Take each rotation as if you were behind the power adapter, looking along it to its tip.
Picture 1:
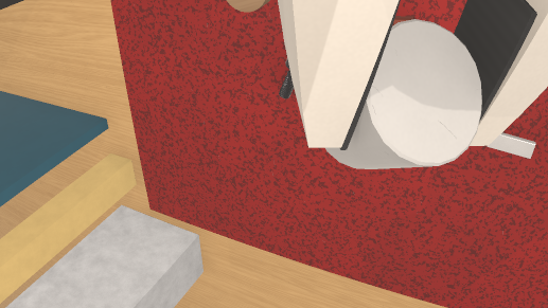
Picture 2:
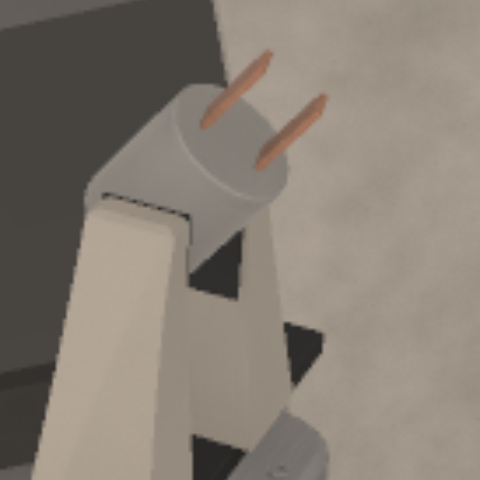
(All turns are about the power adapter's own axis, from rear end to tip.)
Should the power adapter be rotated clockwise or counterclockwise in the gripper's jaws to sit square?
counterclockwise

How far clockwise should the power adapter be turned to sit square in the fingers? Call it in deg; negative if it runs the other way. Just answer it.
-12.6
